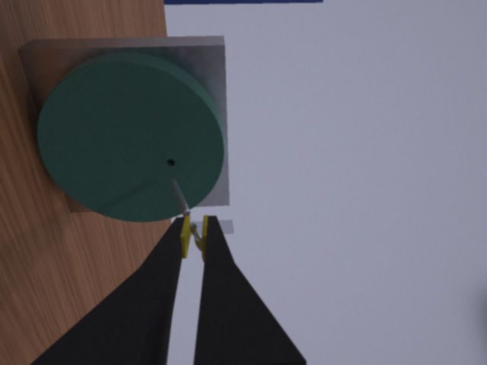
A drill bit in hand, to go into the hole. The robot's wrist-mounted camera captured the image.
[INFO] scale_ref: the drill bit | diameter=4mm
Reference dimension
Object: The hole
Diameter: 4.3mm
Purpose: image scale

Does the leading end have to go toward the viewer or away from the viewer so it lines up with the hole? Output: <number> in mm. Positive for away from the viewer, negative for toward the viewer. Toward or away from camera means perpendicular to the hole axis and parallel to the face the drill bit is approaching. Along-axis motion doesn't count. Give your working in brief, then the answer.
Leading end at x=172, y=181, hole at x=170, y=162
Gap along the axis ≈ 7.8 mm
Pushed straight in, it lands at x=173, y=173
Its miss has a component of 10.5 px away from the viewer
Scale that way ≈ 1.59 px/mm
Offset = 10.5 / 1.59 = 6.6 mm
So: -6.6

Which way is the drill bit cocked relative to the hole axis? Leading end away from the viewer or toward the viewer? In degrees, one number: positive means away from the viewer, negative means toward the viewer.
0

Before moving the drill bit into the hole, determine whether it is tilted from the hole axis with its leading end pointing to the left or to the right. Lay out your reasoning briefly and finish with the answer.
Leading end at x=172, y=181
30 mm back along its center line: x=189, y=219
If it were straight, that would be at x=166, y=218
The difference has a component of 22.6 px to the right
At about 2.21 px/mm, that's 22.6 / 2.21 = 10.2 mm
Its back end leans asin(10.2 / 30) = 20° that way, so its leading end points to the left
So: left

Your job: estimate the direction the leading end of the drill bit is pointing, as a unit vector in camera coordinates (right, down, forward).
[-0.40, -0.58, 0.71]
